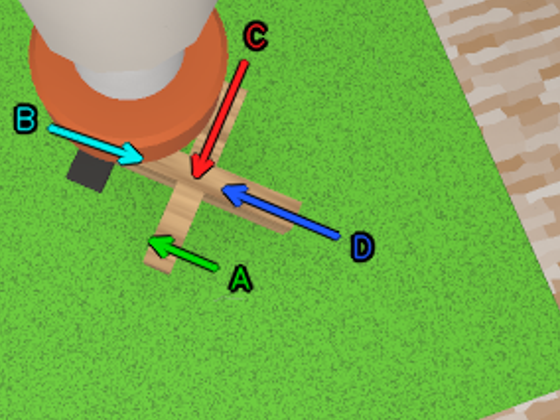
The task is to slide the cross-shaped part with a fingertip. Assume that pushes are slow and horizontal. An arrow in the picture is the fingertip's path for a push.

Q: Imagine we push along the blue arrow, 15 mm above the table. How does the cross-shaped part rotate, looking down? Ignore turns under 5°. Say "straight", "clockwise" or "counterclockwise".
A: straight
